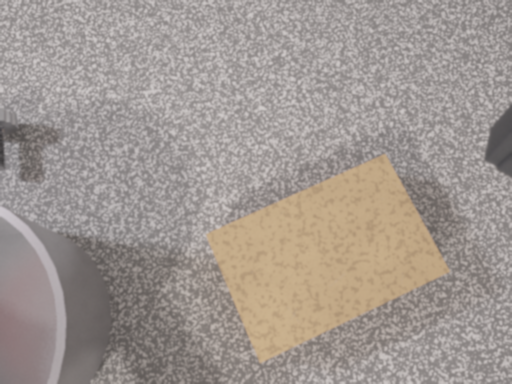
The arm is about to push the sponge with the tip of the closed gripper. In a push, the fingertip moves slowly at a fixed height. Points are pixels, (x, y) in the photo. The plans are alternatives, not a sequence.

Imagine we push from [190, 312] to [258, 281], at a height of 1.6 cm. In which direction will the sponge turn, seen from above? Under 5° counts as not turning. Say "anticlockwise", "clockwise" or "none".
none

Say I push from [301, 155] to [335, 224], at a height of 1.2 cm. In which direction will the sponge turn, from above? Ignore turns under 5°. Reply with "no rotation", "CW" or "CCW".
CW
